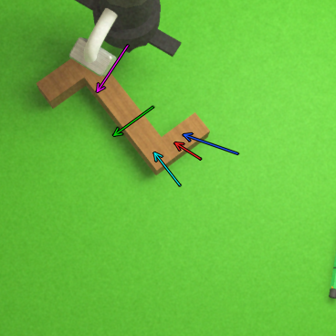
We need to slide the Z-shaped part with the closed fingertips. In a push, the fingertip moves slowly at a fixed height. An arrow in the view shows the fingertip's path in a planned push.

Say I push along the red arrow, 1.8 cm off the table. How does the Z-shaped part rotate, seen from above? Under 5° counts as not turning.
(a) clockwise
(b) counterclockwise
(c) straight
c

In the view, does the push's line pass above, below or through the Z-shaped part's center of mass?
Through it

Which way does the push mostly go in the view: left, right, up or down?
left

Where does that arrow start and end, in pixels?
From (200, 158) to (175, 143)
